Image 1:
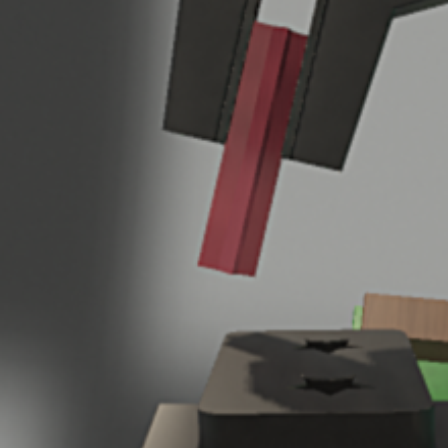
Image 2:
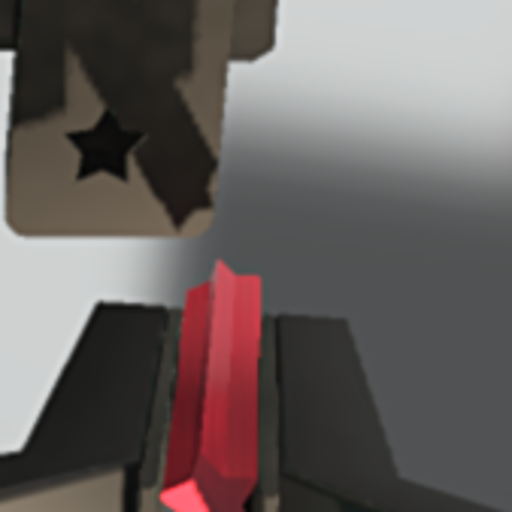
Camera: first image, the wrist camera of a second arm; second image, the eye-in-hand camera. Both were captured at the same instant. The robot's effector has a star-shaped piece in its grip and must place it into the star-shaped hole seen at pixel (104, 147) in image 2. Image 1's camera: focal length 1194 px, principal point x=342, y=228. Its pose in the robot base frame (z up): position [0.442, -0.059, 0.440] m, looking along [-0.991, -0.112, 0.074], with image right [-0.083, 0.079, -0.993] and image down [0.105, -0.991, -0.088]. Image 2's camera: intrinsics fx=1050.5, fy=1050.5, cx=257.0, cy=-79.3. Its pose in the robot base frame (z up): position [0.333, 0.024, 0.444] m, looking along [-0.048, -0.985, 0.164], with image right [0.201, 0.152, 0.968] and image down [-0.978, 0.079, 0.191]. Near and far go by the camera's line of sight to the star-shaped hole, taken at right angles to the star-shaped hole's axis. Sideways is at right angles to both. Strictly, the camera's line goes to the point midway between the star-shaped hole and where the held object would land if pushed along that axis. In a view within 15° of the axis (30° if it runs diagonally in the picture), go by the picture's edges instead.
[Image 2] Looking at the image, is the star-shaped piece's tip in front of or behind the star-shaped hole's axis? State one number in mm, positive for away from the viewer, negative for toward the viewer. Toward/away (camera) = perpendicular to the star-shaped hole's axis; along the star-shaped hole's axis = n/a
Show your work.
Image 2: leading end at x=226, y=294, star-shaped hole at x=104, y=147
Image 1: leading end at x=224, y=270, star-shaped hole at x=327, y=345
Let g be the gap along the axis, d the offset away from image 2's camera, and s the offset to the right in image 2
s ≈ 6.0 mm
In image 2 it looks 18.9 mm out along the axis: 0.32 g + 0.95 d - 0.08 s = 18.9
In image 1 it looks 10.0 mm out along the axis: 0.98 g + 0.18 d - 0.09 s = 10.0
Solving: g = 7.5 mm, d = 17.9 mm
=> +17.9
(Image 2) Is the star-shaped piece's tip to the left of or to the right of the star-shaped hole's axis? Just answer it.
Right
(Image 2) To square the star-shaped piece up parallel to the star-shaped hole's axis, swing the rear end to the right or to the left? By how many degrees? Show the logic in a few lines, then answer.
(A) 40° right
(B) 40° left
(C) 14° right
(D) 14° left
Leading end at x=226, y=294
30 mm back along its center line: x=213, y=480
If it were straight, that would be at x=305, y=462
The difference has a component of 92.8 px to the left
At about 13.02 px/mm, that's 92.8 / 13.02 = 7.1 mm
Its rear end leans asin(7.1 / 30) = 14° that way, so its leading end points to the right
=> C
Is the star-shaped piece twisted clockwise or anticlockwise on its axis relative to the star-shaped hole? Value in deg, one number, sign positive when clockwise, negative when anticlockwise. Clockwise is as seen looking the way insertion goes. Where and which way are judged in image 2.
-18
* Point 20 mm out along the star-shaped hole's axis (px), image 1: x=325, y=180
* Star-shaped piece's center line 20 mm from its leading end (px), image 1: x=258, y=121
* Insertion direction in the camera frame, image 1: [0.01, 0.99, 0.11]
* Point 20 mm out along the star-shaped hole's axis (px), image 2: x=126, y=214
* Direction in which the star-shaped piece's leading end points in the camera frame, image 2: [0.00, -0.13, 0.99]
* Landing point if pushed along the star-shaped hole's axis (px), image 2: x=212, y=266
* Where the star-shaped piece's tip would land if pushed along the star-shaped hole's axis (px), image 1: x=225, y=326
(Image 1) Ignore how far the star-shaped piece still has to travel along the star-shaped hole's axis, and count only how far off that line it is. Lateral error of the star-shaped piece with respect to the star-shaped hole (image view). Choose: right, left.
Left
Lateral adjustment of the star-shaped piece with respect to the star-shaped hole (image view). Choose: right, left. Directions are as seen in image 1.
Right
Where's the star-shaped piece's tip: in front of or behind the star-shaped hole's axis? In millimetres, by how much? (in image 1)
13.9 mm behind
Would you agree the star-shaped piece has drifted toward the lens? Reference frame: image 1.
No
